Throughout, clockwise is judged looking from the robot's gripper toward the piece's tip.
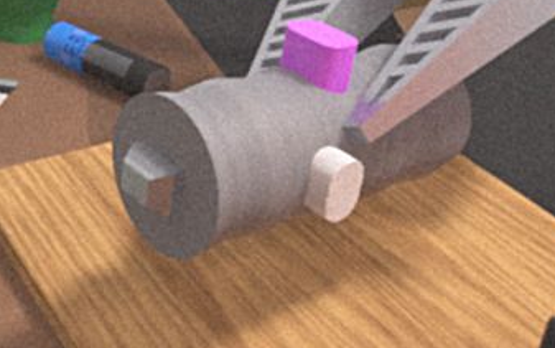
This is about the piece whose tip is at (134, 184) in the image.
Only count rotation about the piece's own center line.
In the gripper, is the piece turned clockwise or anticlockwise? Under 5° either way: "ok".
Anticlockwise
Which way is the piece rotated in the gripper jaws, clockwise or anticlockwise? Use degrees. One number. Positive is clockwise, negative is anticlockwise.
-28
